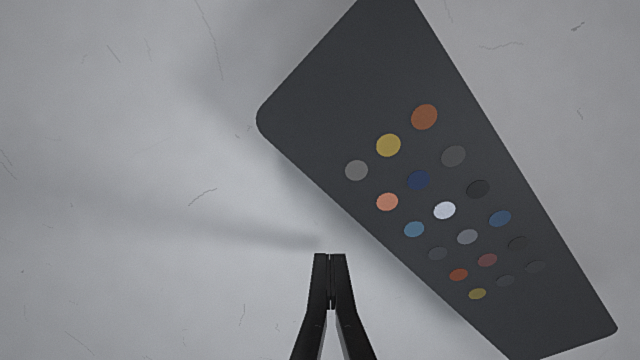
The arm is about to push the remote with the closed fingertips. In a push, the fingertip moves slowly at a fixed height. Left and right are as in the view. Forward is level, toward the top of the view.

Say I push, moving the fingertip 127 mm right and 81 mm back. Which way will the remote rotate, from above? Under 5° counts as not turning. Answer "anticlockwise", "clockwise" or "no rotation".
no rotation

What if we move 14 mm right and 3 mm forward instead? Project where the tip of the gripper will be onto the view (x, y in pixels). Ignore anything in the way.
[359, 256]

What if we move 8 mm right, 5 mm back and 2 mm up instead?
[347, 272]

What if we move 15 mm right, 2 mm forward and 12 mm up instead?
[367, 280]

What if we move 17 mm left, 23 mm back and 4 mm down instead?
[296, 286]

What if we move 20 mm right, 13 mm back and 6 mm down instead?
[368, 269]
